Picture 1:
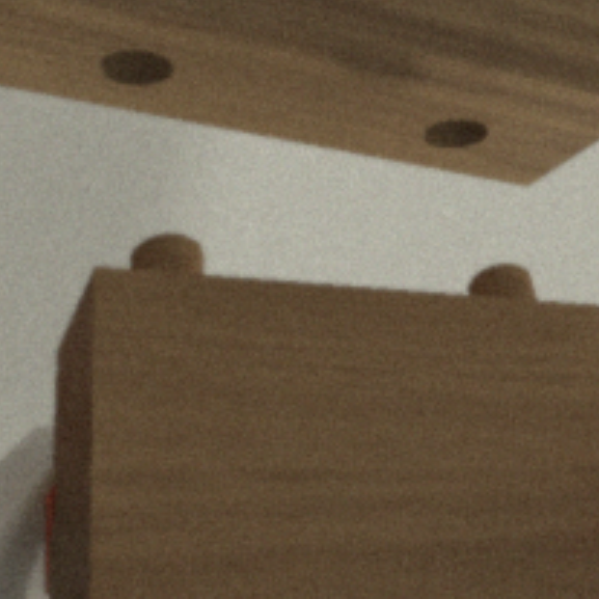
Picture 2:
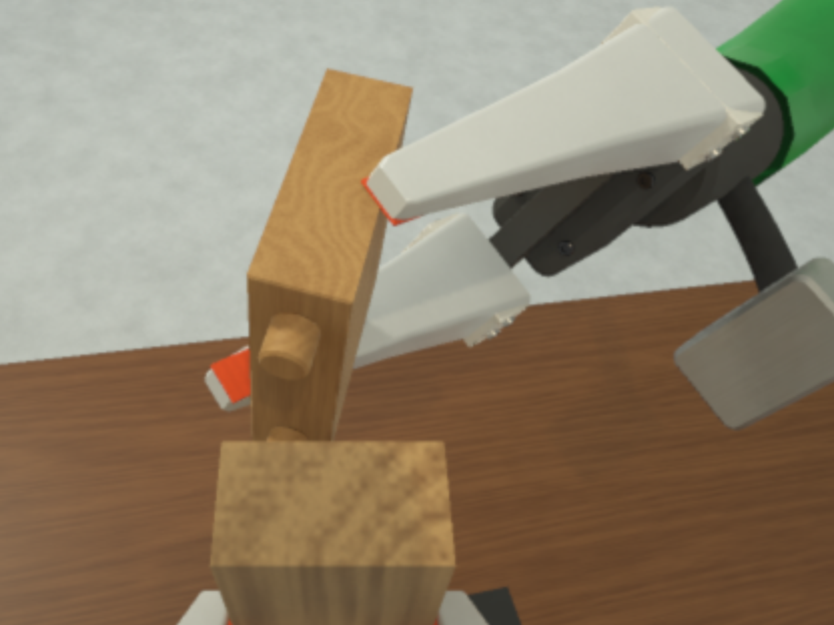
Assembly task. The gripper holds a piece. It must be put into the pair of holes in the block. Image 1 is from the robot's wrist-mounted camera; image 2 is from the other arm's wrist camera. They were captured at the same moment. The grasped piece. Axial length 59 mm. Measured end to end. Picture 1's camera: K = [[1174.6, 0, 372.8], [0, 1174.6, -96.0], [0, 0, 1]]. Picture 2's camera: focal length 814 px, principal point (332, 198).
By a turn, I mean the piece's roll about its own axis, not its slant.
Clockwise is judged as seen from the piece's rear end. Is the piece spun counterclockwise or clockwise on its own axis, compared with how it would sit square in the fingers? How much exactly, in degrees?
23 deg clockwise
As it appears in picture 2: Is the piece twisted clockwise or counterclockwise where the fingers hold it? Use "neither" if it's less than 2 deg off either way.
counterclockwise
